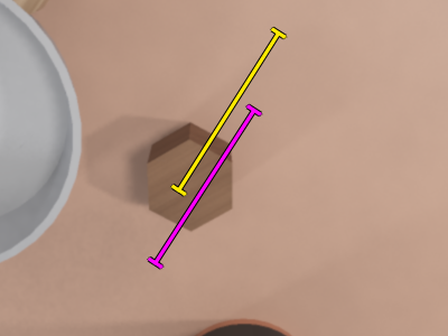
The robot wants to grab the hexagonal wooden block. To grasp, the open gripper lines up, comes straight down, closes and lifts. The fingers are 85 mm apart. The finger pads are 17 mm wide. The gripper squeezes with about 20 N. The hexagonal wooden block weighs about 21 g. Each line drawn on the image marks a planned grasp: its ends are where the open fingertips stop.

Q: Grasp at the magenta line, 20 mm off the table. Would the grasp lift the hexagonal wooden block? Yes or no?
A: Yes
